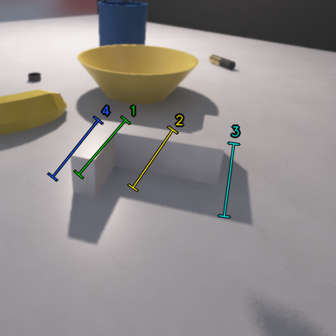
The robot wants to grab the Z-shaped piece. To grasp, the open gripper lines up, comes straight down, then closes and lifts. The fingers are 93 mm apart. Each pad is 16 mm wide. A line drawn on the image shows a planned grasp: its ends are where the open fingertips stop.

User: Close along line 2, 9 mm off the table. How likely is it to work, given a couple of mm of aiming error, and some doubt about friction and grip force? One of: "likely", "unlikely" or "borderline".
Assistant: likely
